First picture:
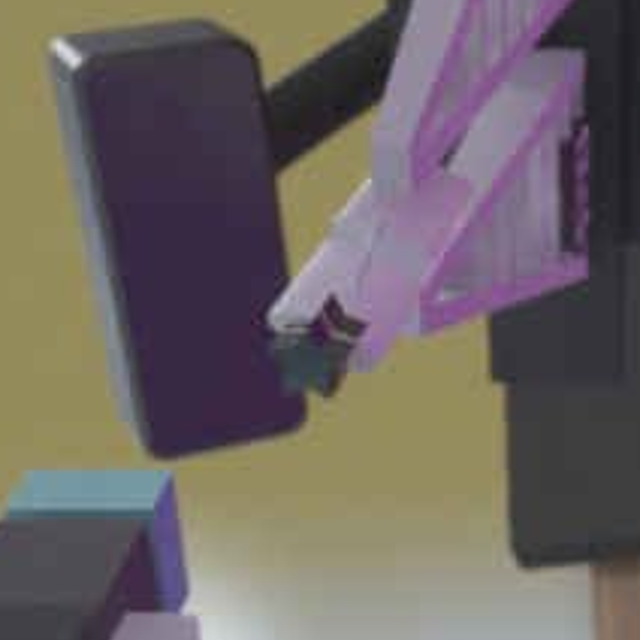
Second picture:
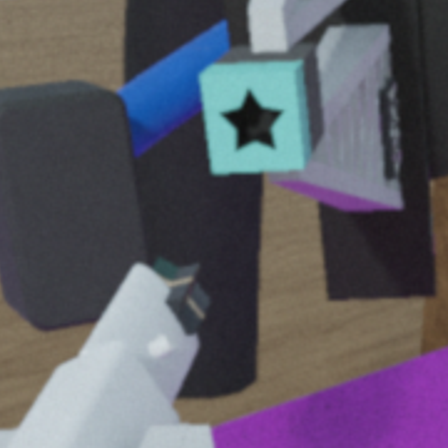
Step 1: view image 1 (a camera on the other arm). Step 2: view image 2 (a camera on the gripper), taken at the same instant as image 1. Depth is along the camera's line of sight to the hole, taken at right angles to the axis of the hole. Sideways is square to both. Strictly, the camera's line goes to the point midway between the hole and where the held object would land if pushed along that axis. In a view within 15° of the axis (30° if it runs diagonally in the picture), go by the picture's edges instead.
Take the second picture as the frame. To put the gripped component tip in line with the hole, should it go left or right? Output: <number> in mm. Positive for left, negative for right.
-5.8
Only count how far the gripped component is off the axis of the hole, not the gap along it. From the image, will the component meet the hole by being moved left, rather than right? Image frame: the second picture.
No
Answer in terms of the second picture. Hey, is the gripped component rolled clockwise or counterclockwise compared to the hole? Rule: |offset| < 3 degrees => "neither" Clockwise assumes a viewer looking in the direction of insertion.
Counterclockwise
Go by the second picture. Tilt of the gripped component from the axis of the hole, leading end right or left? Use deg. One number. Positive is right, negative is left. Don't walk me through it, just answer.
+1
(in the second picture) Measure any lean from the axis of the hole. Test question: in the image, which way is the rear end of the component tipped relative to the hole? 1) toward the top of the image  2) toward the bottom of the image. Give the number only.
2
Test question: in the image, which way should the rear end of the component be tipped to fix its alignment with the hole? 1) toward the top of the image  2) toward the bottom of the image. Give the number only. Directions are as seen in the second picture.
1
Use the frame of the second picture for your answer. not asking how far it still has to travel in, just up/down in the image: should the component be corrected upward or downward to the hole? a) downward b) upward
b
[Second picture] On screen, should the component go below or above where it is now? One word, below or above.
above
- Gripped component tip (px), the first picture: (306, 367)
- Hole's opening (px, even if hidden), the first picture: (111, 533)
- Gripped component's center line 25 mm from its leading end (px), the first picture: (370, 271)
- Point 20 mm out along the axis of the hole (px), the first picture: (167, 435)
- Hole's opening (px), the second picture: (252, 122)
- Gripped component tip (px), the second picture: (178, 285)
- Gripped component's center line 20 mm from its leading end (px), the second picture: (133, 369)
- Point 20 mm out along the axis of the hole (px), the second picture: (222, 160)
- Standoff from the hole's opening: 19.5 mm
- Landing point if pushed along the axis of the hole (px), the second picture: (212, 236)
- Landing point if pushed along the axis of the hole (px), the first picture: (267, 457)
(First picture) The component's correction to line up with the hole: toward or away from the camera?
Away
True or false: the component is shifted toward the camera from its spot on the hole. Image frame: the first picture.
True
